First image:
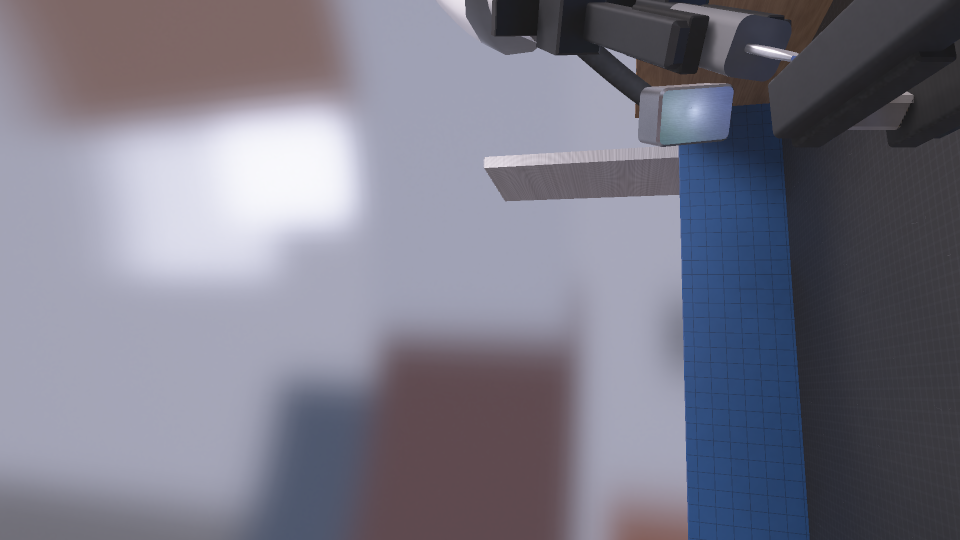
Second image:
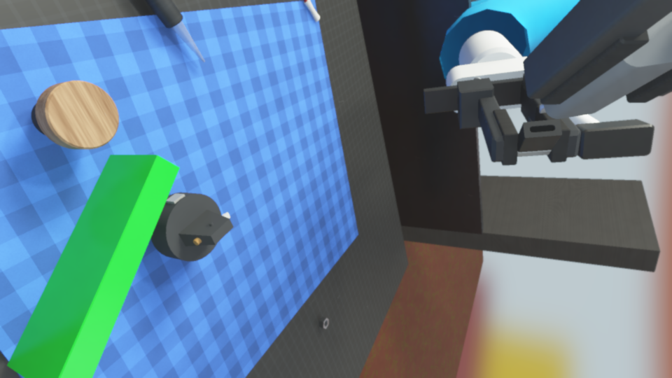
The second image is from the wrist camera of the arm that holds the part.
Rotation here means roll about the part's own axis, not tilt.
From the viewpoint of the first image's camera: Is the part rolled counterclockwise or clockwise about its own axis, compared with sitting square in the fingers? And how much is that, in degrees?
7.9° clockwise
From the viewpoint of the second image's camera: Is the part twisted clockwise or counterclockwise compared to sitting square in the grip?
Counterclockwise
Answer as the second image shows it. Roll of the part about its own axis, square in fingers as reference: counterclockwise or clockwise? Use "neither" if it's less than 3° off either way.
Counterclockwise
